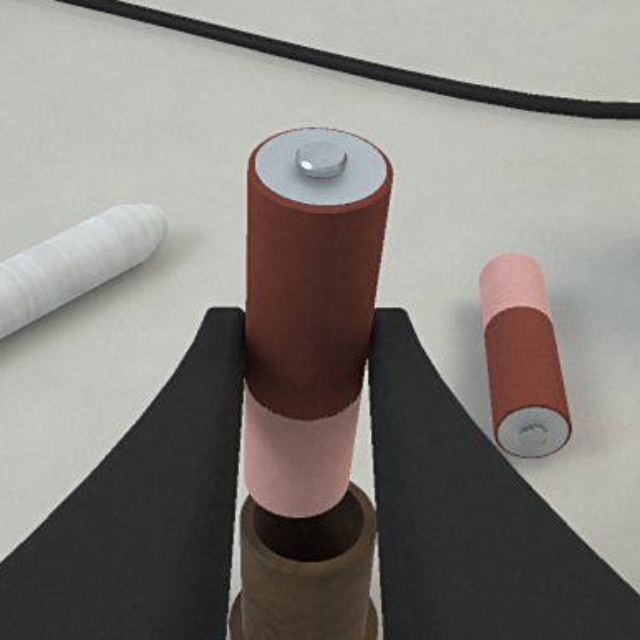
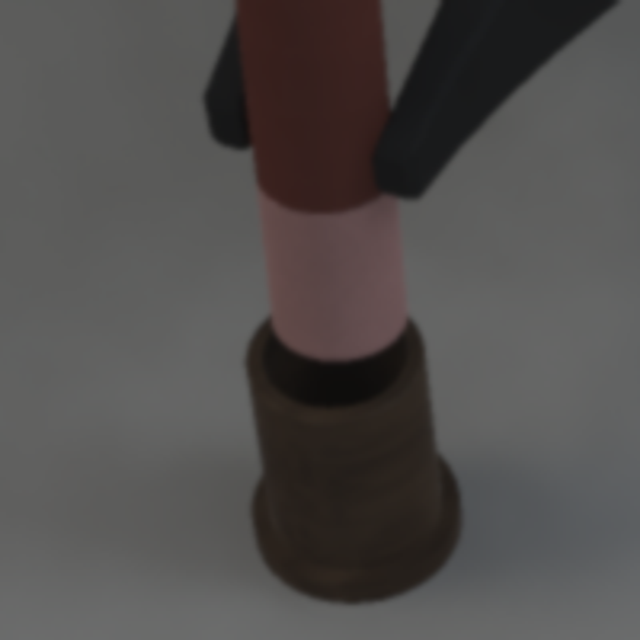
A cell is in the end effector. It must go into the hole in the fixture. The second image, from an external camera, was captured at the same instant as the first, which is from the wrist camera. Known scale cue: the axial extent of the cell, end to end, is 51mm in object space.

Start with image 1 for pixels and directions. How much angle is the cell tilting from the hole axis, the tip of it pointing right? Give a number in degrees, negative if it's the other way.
-2

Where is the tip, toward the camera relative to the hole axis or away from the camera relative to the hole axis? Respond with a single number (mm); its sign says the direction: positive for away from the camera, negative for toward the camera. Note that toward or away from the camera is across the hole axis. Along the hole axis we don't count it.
1.0

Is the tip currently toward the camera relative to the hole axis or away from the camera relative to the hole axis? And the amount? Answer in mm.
1.0 mm away

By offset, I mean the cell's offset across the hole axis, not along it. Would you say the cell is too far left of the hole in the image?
Yes

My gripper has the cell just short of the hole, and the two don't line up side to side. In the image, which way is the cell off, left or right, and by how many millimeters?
Left, 1.9 mm

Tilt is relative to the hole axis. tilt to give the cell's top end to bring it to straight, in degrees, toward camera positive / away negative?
-6°

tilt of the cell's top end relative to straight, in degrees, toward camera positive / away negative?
+6°
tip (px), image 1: x=296, y=475
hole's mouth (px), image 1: x=308, y=517
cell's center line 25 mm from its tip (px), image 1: x=306, y=345
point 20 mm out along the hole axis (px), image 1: x=313, y=413
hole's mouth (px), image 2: x=335, y=354
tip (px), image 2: x=340, y=318
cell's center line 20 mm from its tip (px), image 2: x=325, y=169
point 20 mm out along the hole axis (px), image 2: x=316, y=223
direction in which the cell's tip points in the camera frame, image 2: [-0.02, 0.67, 0.74]
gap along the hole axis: 7.5 mm
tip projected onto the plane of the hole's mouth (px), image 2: x=346, y=365
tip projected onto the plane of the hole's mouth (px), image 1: x=295, y=511

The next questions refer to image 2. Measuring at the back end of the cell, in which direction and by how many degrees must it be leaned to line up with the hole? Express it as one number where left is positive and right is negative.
+2°
